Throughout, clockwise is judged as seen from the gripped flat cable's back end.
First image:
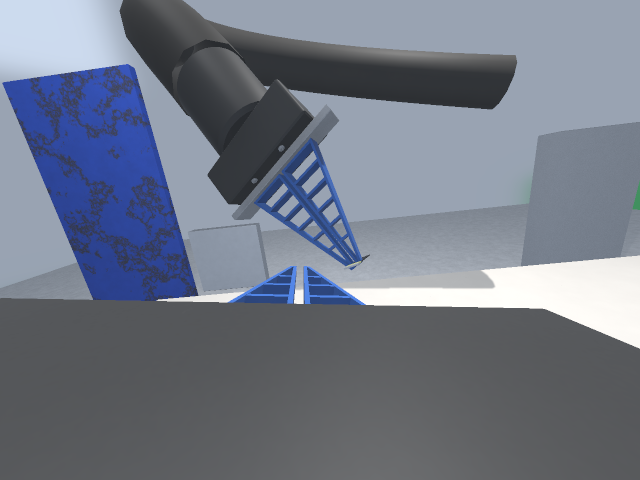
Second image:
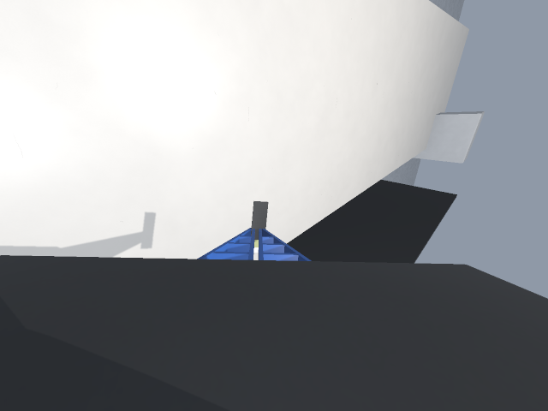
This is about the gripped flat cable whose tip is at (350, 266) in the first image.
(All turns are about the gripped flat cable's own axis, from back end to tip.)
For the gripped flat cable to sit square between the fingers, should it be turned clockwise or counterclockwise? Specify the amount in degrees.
Clockwise, 17 deg
